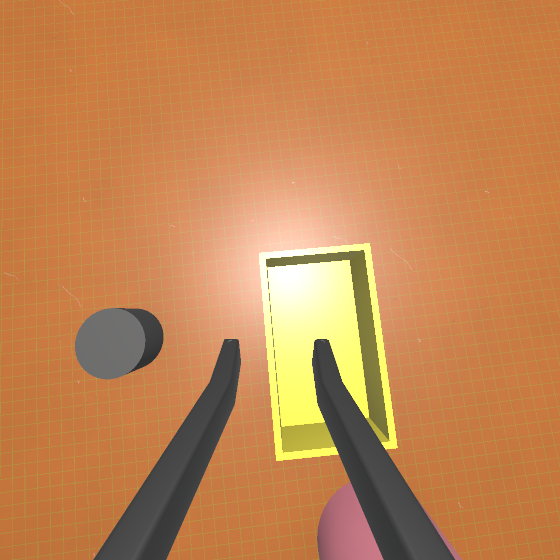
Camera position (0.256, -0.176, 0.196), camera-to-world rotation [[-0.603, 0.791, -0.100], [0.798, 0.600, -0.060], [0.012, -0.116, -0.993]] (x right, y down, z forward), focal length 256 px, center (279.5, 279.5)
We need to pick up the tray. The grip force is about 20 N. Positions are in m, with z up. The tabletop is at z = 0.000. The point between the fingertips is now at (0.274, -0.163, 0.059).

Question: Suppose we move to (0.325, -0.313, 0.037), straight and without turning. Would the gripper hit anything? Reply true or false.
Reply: false

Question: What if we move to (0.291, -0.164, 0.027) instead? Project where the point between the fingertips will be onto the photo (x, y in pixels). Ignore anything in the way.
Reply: (259, 365)

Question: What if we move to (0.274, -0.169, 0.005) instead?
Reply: (269, 334)

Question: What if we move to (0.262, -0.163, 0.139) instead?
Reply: (309, 367)

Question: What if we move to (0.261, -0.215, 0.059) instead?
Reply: (214, 274)
